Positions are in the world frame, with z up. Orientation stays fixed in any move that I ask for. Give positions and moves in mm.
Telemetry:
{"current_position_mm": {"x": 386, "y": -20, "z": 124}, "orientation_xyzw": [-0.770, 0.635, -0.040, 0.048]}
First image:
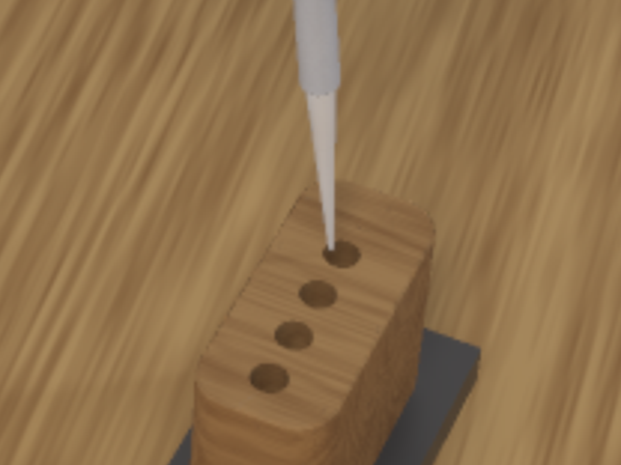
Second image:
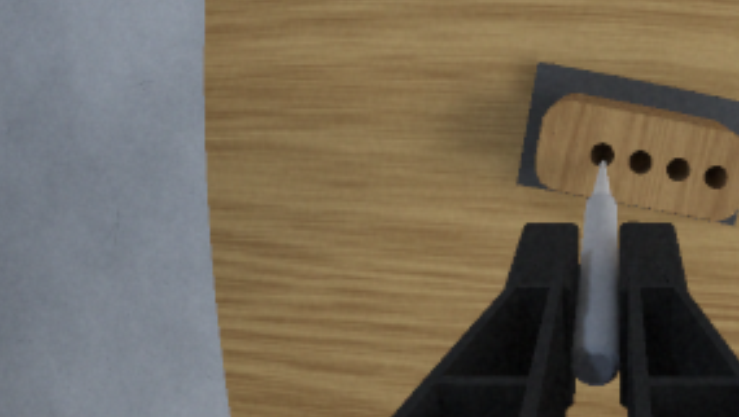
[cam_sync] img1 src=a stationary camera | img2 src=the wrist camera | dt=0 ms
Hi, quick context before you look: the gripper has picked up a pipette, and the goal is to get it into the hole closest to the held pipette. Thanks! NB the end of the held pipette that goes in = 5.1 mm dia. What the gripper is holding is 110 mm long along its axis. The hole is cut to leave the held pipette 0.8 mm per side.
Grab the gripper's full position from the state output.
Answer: {"x": 386, "y": -20, "z": 124}
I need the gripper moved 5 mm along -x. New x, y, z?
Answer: {"x": 381, "y": -20, "z": 124}
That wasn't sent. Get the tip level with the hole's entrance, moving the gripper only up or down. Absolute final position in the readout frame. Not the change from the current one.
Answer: {"x": 386, "y": -20, "z": 123}
